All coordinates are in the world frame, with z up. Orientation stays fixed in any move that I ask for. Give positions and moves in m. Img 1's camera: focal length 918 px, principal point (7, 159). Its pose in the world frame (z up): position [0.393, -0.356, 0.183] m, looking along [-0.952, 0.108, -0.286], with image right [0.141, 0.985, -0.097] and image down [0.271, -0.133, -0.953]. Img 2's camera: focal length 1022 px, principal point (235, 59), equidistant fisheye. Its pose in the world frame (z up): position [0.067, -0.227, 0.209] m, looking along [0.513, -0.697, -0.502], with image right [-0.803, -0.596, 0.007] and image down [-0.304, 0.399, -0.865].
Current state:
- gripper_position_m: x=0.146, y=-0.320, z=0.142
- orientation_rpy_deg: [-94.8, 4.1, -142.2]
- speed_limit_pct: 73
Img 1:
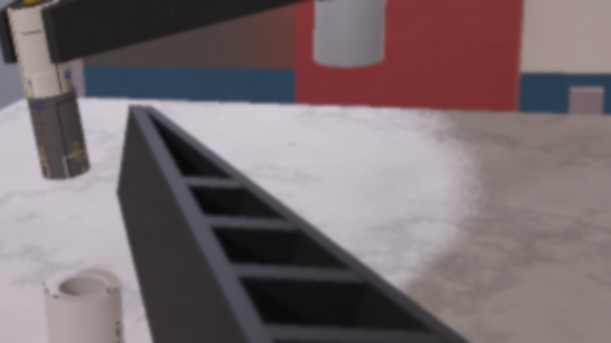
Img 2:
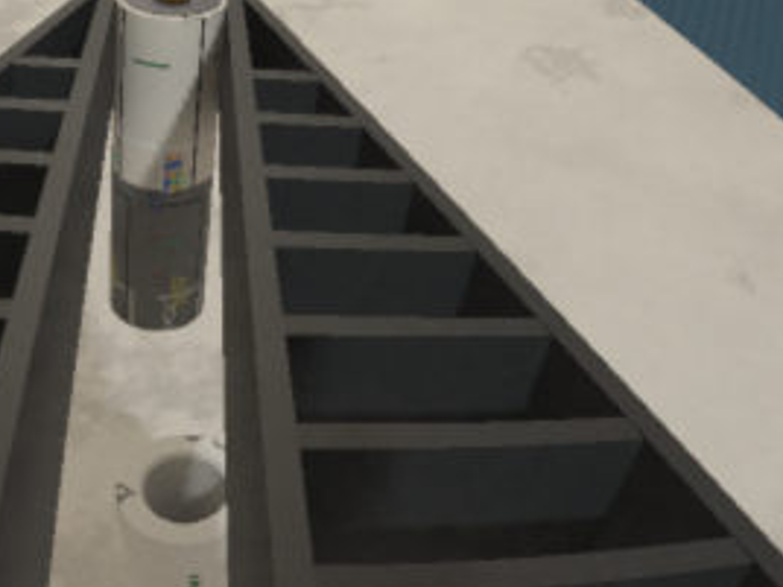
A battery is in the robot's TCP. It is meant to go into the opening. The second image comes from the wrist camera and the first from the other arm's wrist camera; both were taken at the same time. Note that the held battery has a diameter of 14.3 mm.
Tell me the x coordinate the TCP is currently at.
0.146 m
